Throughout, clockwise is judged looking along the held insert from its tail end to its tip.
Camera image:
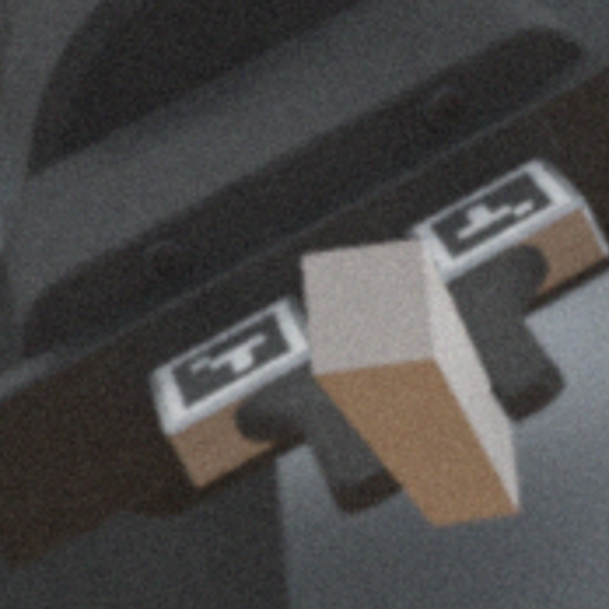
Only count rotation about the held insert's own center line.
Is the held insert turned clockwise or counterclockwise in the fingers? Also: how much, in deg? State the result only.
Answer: 22.3° counterclockwise
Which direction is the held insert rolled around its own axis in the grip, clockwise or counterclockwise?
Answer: Counterclockwise
